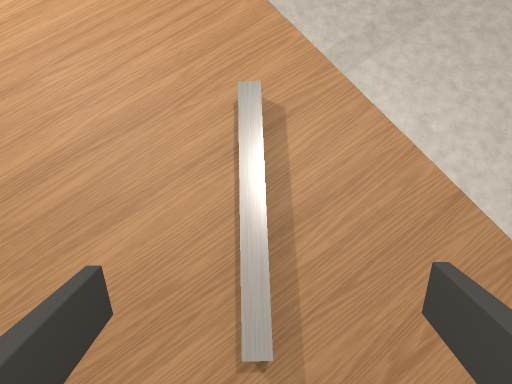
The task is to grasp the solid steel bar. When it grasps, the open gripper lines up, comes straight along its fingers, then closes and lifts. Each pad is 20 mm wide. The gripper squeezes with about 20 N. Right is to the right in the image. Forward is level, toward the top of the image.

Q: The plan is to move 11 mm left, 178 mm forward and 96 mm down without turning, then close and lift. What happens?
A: The fingers miss it, and close on air.
